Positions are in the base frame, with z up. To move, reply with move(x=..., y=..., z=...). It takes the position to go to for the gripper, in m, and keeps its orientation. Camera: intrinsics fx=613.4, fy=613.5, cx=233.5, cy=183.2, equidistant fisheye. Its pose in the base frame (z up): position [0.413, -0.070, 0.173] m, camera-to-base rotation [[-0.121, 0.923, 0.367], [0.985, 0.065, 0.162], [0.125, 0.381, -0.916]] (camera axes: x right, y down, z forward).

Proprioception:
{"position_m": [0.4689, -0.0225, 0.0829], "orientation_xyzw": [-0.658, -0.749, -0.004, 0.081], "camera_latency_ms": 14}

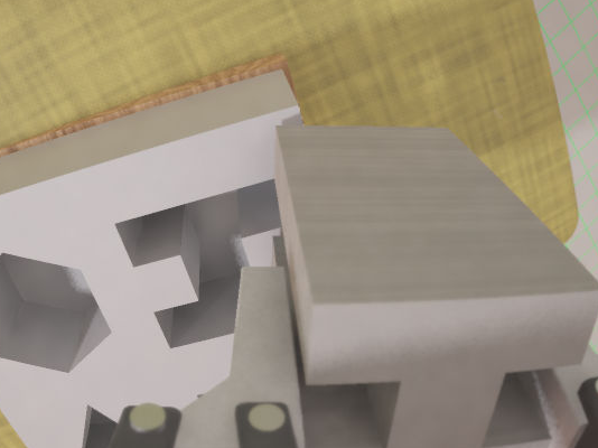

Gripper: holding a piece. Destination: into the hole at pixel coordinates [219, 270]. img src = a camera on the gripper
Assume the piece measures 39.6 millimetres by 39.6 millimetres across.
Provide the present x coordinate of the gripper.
0.4689
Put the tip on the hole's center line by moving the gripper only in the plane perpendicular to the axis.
move(x=0.4913, y=-0.0523, z=0.0793)
